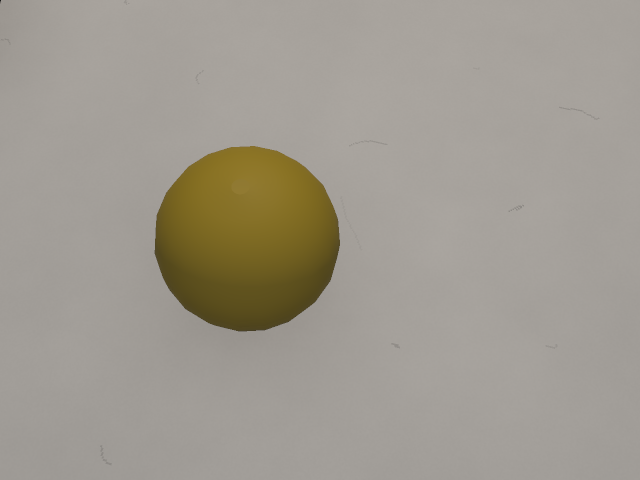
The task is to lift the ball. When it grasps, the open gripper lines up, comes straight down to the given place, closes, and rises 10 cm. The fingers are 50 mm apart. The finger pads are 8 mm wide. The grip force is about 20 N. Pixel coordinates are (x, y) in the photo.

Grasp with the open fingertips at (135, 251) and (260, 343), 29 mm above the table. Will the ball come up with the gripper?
No.
